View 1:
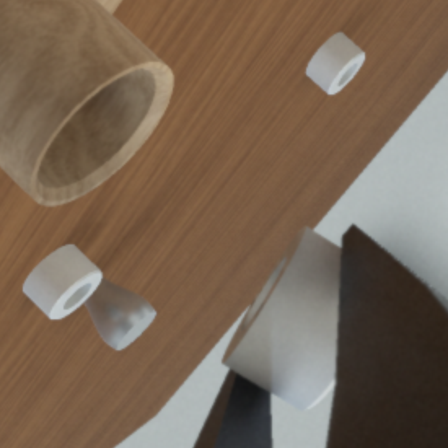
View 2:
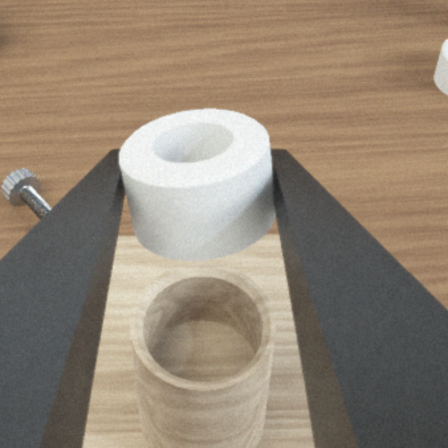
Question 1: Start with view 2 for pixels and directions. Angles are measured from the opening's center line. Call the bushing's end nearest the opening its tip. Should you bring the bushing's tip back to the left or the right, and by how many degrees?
The left, 8°
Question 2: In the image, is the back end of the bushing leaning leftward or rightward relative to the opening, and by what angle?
Leftward, 8°
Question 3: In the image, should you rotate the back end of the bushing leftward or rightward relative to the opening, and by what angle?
Rightward, 8°
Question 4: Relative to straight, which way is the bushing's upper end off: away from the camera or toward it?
Its upper end is off away from the camera.
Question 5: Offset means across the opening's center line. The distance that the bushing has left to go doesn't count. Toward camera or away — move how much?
2.6 mm away from the camera.
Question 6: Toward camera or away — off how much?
2.6 mm toward the camera.
